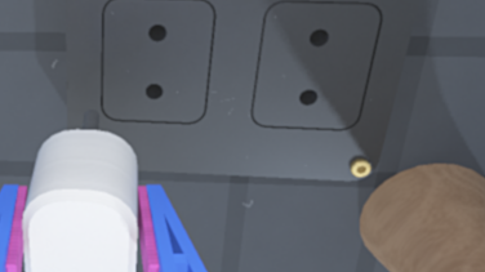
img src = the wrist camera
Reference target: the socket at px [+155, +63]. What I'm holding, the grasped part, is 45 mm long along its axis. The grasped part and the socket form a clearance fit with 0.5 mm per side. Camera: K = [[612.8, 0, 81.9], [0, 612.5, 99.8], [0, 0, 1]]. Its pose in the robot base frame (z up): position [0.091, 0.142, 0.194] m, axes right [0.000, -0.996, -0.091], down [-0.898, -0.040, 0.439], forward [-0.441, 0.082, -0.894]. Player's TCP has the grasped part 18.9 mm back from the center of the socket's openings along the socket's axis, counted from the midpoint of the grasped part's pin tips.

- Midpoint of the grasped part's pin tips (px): (91, 143)
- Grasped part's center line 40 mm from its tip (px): (80, 239)
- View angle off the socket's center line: 23°
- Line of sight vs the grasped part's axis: 34°
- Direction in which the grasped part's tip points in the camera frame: [0.08, -0.50, 0.86]
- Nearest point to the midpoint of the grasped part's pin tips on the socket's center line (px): (157, 89)
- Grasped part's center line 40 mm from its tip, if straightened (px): (78, 230)

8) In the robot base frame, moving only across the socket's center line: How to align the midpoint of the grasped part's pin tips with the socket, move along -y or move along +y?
-y

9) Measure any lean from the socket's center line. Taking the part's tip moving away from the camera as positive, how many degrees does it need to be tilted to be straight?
4°

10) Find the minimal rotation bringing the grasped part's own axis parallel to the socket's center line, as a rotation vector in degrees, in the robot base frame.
[-1, 4, 0]

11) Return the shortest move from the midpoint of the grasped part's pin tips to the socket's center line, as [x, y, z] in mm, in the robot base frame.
[17.8, -17.7, 0.0]

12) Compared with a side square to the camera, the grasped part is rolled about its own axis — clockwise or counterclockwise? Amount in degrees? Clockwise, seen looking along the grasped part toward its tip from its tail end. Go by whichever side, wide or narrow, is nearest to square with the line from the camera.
Counterclockwise, 5°

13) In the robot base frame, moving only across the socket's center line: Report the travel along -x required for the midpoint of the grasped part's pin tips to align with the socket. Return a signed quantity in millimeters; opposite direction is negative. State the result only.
-17.8

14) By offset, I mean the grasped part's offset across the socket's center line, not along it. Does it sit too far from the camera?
Yes.

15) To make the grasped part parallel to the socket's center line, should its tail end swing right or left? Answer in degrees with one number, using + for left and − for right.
1
